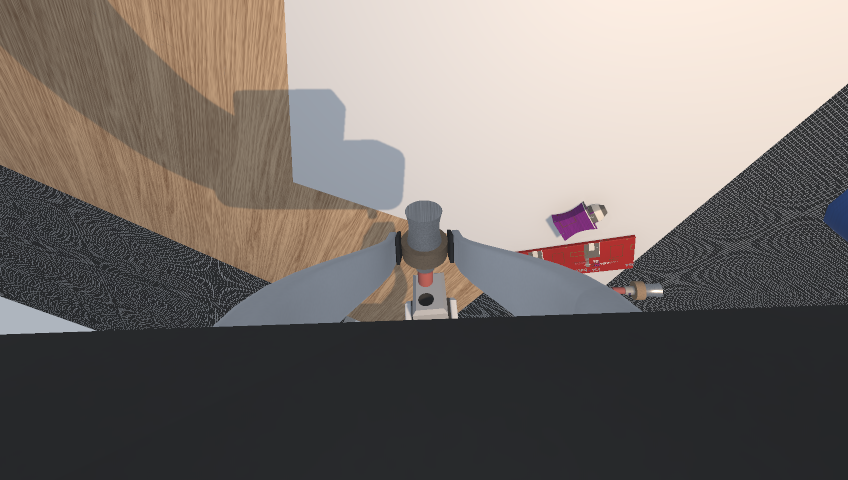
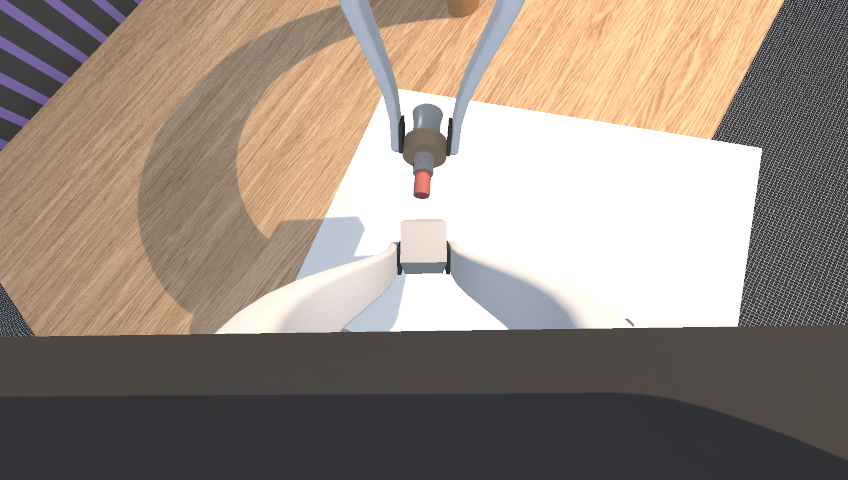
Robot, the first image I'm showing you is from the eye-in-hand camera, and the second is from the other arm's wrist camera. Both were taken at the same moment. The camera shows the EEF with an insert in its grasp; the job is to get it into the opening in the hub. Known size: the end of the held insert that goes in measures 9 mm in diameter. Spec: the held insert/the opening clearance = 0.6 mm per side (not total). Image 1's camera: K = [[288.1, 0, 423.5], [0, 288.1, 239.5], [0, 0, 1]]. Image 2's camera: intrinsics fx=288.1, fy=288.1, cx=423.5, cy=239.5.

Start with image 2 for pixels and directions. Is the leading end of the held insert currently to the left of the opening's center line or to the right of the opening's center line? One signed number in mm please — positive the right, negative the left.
1.4

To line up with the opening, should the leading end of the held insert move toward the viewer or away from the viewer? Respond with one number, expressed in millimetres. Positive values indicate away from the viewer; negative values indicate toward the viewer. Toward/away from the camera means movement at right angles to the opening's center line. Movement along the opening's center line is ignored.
-0.9

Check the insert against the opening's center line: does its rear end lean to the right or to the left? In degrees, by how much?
4.8 degrees right

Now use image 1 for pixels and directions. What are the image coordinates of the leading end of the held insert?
(425, 281)

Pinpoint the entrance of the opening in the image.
(426, 299)

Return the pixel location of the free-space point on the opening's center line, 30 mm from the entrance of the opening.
(420, 268)

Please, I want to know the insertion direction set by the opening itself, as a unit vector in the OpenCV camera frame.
[0.10, 0.74, 0.67]

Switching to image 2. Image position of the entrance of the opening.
(419, 224)

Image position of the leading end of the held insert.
(421, 195)

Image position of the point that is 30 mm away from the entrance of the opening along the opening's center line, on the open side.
(418, 173)

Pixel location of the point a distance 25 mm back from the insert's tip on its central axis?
(424, 155)

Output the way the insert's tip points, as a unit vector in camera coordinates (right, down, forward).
[-0.07, 0.96, -0.28]

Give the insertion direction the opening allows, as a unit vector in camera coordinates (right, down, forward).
[0.01, 0.96, -0.27]

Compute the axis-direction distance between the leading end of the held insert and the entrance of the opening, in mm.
16.7

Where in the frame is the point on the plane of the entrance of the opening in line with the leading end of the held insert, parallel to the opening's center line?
(421, 224)

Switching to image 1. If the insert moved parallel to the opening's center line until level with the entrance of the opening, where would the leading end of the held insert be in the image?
(428, 298)
